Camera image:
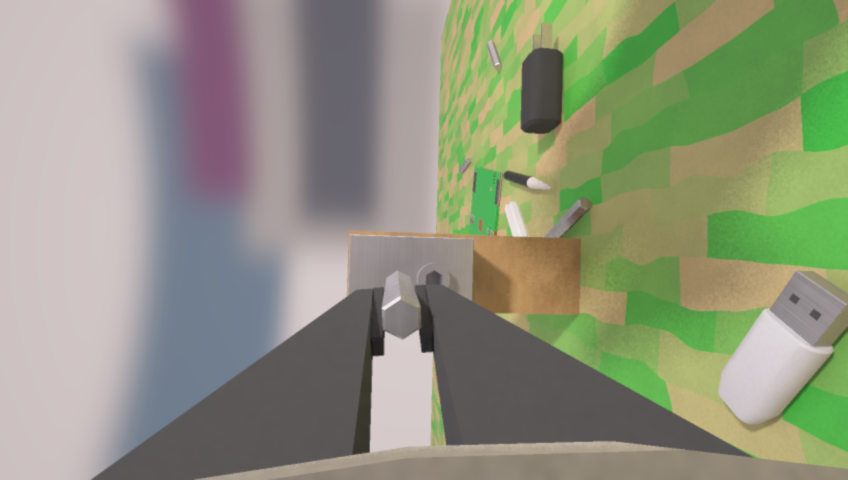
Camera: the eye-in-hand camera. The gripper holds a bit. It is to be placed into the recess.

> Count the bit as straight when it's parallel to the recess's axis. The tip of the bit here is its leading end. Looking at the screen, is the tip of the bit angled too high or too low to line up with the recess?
Too high

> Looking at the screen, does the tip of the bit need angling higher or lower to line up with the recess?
Lower

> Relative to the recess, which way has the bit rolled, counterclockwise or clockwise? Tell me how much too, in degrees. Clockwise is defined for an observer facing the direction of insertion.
5° counterclockwise

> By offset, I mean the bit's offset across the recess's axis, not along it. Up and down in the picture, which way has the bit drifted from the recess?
Up

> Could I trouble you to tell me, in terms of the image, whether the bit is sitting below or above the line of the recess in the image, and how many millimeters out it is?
Above, 3 mm
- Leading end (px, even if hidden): (398, 283)
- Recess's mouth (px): (434, 279)
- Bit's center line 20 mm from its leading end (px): (399, 294)
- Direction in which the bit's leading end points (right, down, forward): [-0.08, -0.02, 1.00]
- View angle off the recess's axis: 8°
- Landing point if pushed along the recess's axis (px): (393, 273)
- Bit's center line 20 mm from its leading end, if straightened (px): (401, 290)
